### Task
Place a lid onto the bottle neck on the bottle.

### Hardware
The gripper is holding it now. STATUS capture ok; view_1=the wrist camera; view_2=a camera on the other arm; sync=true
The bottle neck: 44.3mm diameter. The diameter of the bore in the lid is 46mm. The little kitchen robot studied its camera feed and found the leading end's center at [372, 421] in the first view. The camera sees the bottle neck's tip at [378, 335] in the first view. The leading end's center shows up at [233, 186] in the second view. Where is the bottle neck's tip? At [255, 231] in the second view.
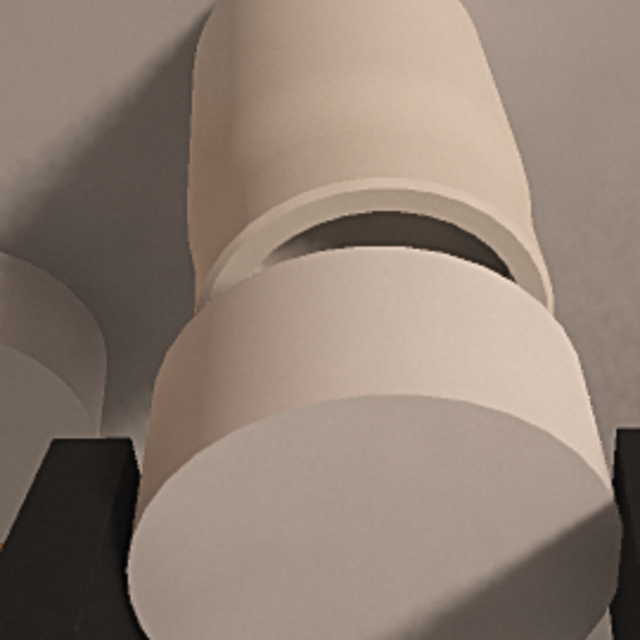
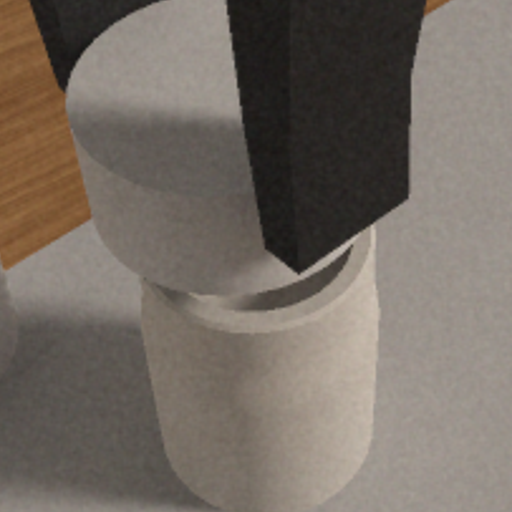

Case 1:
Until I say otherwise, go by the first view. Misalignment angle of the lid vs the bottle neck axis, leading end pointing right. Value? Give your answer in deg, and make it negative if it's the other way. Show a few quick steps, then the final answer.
Leading end at [372, 421]
20 mm back along its center line: [380, 552]
If it were straight, that would be at [389, 552]
The difference has a component of 9.5 px left
At about 9.7 px/mm, that's 9.5 / 9.7 = 1.0 mm
Its rear end leans asin(1.0 / 20) = 3° that way, so its leading end points right
=> 3
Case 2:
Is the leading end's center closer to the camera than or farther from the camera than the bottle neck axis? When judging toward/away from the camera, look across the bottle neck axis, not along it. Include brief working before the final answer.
The first view: leading end at [372, 421], bottle neck at [378, 335]
The second view: leading end at [233, 186], bottle neck at [255, 231]
Let g be the gap along the axis, d the offset away from the first view's camera, and s the offset to the right in the first view
s ≈ -2.2 mm
In the first view it looks 9.8 mm out along the axis: 0.63 g + 0.78 d + 0.01 s = 9.8
In the second view it looks 8.2 mm out along the axis: 0.64 g - 0.49 d - 0.59 s = 8.2
Solving: g = 12.6 mm, d = 2.4 mm
=> farther
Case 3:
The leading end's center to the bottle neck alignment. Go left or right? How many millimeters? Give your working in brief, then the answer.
Leading end at [372, 421], bottle neck at [378, 335]
Gap along the axis ≈ 12.6 mm
Pushed straight on, it lands at [363, 352]
Its miss has a component of 17.6 px left
Scale that way ≈ 8.13 px/mm
Offset = 17.6 / 8.13 = 2.2 mm
=> right, 2.2 mm
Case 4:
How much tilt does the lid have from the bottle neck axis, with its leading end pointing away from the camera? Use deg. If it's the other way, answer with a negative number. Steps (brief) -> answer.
If it were straight, the lid would be seen about 43° from end-on
It's seen about 43° from end-on
Its rear end leans 43 - 43 = 0°
=> 0
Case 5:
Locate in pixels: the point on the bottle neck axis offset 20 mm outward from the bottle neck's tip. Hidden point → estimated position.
[395, 448]
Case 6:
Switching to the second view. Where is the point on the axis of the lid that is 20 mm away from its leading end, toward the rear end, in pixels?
[223, 101]
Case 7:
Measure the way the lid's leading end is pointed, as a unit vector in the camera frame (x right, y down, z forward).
[0.03, 0.66, 0.75]
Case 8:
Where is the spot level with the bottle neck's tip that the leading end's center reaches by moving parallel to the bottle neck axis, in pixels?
[237, 232]
